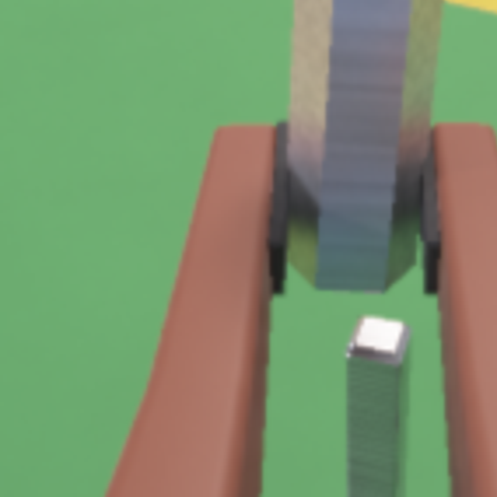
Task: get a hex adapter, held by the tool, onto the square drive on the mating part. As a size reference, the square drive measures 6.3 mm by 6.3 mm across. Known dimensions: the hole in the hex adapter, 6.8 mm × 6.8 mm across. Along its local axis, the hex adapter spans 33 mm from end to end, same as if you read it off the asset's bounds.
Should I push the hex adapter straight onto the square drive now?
Not yet. Swing the hex adapter's tail end 4 deg left and 13 deg towards the camera, pivoting on its bottom. Twist it 16 deg clockwise, as seen from its tail end. Shift the hex adapter 3 mm right and 2 mm towards the camera. Then guide it straight on.
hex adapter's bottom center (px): (349, 263)
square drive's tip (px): (379, 334)
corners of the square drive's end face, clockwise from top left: (363, 313), (407, 322), (396, 355), (350, 345)
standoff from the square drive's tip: 9 mm
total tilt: 13 deg
